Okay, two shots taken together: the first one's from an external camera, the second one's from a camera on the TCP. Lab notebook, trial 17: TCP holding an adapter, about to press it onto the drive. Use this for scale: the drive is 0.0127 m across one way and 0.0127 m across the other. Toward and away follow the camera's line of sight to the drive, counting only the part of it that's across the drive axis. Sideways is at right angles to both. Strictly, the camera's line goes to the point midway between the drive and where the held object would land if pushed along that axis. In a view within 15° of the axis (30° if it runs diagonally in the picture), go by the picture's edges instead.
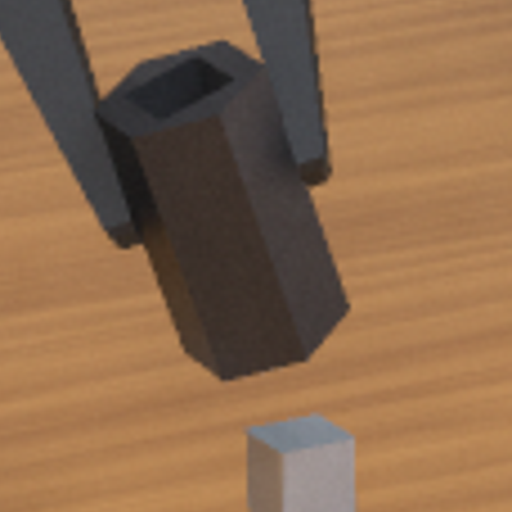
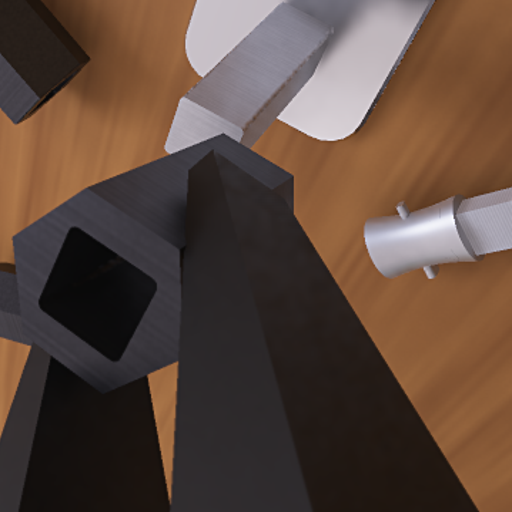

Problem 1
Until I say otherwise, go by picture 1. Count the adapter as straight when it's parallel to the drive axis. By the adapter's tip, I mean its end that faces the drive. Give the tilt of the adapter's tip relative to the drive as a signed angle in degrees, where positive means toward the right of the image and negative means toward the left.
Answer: +16°
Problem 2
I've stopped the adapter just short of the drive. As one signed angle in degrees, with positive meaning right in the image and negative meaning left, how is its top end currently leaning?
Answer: -16°
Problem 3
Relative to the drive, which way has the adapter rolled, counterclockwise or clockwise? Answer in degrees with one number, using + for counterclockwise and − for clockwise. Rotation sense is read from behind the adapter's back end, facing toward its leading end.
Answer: 0
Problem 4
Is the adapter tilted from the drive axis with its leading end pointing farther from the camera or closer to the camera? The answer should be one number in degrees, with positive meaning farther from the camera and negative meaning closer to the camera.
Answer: 13
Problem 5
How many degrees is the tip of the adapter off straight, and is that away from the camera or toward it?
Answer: 13°, away from the camera
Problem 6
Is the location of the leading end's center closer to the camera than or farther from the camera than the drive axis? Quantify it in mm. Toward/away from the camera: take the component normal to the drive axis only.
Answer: 11 mm farther
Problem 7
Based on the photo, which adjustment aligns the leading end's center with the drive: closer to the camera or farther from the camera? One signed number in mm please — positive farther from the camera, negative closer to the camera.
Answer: -11
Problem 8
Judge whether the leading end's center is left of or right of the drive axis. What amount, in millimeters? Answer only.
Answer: 4 mm left
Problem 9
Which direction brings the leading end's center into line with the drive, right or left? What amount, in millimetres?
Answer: 4 mm right
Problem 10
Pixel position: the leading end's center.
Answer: (267, 332)
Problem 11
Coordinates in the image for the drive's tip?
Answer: (300, 433)
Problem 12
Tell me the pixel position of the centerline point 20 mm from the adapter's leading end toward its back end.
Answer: (227, 222)
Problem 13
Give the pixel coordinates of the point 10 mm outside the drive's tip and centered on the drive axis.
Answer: (298, 370)
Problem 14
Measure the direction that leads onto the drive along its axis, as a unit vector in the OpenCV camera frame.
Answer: [0.02, 0.95, 0.32]
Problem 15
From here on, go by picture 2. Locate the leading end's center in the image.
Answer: (226, 213)
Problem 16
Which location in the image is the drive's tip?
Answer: (202, 140)
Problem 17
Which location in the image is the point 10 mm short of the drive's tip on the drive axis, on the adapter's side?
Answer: (175, 168)
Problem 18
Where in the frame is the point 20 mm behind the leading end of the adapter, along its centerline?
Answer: (175, 244)
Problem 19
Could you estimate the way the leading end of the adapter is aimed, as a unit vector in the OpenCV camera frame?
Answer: [0.50, -0.31, 0.81]
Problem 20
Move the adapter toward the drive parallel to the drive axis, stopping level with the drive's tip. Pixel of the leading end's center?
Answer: (257, 174)
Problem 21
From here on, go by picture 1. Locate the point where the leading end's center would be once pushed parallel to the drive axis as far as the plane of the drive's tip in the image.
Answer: (270, 410)
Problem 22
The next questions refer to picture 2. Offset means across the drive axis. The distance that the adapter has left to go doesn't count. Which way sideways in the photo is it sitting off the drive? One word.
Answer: right
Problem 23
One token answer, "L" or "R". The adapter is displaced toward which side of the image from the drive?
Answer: R
